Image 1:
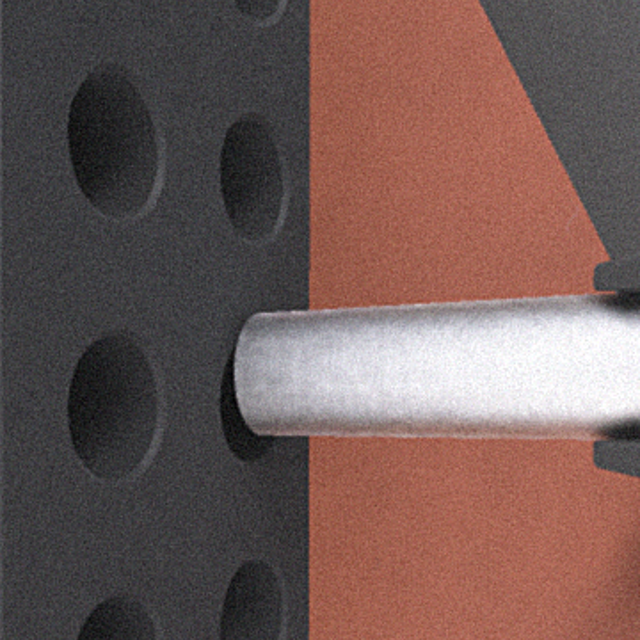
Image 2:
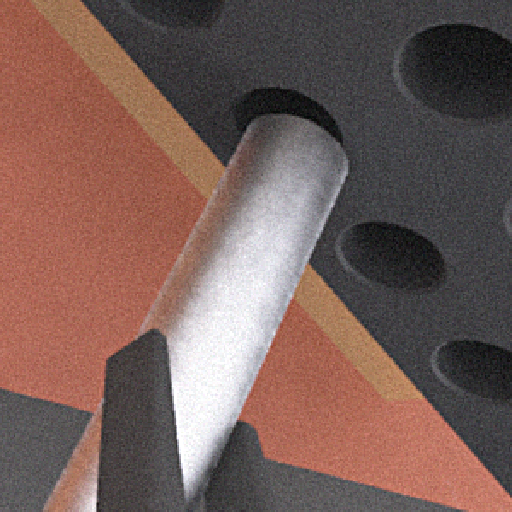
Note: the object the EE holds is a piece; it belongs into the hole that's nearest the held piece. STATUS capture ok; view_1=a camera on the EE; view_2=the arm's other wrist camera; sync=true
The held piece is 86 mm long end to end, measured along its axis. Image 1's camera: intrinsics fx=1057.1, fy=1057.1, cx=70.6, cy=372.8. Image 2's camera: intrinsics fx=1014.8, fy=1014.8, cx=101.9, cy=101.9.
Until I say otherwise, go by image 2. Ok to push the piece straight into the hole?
Not yet. Swing the piece's rear end 2.3° to the right and 5.2° toward the viewer, pivoting on its leading end. Move the piece 3.4 mm to the left and 2.6 mm toward the viewer. Then push it straight in.
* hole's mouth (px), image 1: (256, 400)
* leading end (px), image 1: (262, 374)
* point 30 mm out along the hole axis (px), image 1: (440, 405)
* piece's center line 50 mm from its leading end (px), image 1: (610, 366)
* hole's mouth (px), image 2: (284, 131)
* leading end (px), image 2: (296, 151)
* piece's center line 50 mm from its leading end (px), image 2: (180, 387)
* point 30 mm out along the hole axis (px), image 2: (228, 256)
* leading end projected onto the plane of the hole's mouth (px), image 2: (298, 147)
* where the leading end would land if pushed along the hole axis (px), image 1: (256, 374)

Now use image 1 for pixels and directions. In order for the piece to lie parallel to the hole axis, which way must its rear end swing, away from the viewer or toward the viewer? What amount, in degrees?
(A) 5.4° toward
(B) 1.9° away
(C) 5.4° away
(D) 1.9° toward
A

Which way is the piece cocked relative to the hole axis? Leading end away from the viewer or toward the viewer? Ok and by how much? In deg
toward, 5.4°
